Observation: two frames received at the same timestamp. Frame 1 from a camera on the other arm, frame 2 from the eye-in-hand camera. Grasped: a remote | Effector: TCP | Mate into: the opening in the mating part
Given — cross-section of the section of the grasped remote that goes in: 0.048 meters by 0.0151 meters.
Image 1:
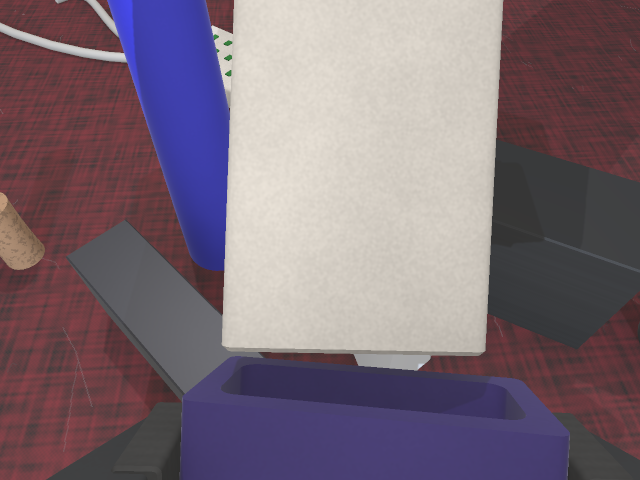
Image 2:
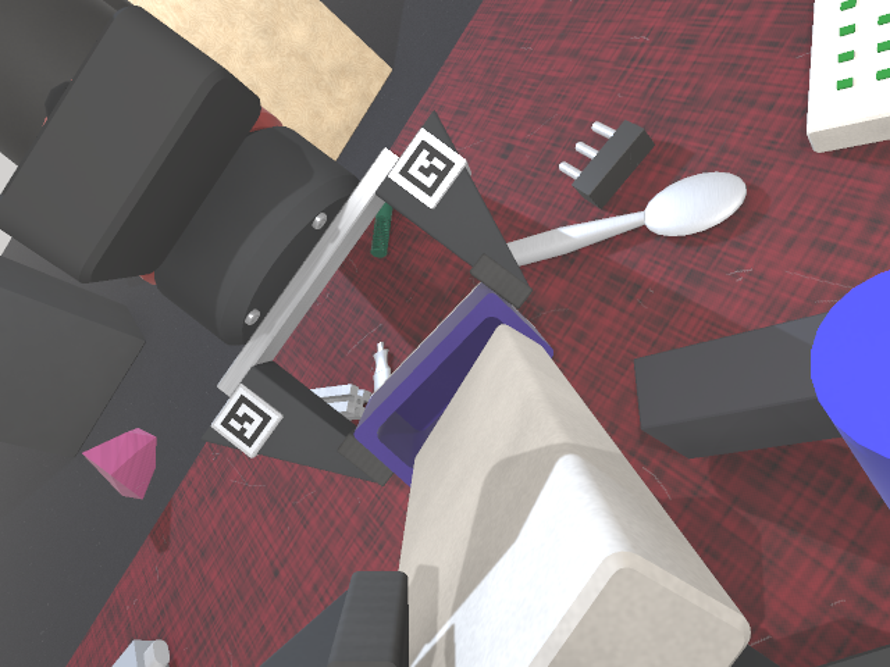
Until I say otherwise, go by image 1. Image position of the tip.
(351, 344)
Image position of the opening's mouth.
(367, 388)
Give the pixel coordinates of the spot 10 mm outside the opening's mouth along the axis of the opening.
(370, 332)
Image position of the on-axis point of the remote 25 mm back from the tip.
(357, 214)
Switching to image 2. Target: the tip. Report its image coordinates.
(478, 406)
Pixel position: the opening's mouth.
(452, 394)
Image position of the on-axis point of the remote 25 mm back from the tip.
(482, 434)
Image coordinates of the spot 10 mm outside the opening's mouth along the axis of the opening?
(452, 403)
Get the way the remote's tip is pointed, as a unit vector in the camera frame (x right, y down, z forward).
[0.01, -0.17, 0.99]
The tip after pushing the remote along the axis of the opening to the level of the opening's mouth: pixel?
(477, 400)
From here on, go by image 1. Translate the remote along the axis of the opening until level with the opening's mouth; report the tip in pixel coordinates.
(350, 375)
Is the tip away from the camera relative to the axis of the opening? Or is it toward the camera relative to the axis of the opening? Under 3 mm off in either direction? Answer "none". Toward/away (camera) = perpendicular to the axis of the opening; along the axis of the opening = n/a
Away
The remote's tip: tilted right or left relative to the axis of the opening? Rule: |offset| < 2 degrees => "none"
none
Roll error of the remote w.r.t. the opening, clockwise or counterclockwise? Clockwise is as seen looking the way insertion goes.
Counterclockwise
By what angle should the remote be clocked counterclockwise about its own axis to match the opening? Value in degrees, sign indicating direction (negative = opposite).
-12
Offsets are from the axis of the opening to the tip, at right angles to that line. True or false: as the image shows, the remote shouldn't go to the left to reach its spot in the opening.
True
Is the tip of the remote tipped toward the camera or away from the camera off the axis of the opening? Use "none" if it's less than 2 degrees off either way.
none
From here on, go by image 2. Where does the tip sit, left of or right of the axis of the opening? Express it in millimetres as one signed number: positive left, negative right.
-7.0
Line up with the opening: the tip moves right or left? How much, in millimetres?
7.0 mm left
